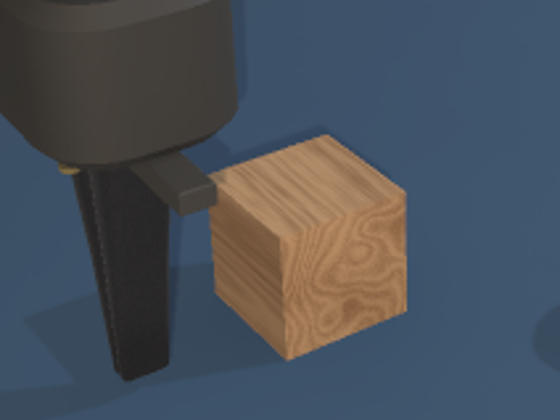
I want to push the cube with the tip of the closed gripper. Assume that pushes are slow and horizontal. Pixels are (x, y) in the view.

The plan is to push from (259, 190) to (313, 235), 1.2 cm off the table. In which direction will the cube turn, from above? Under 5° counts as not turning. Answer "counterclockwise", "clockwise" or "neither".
clockwise
